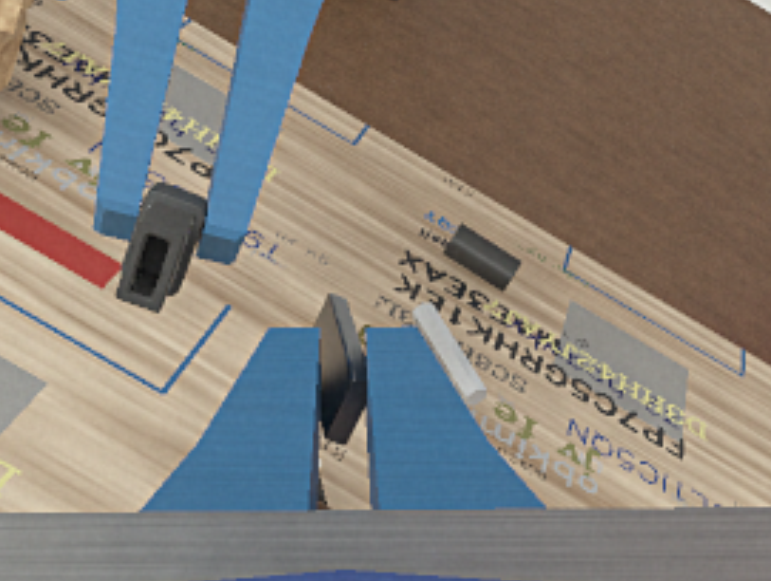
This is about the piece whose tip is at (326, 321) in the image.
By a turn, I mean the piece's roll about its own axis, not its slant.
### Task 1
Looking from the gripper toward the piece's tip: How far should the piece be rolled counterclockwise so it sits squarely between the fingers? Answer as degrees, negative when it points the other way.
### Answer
+26
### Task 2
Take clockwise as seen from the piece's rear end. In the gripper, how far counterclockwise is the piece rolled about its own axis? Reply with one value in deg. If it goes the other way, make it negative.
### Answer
-26
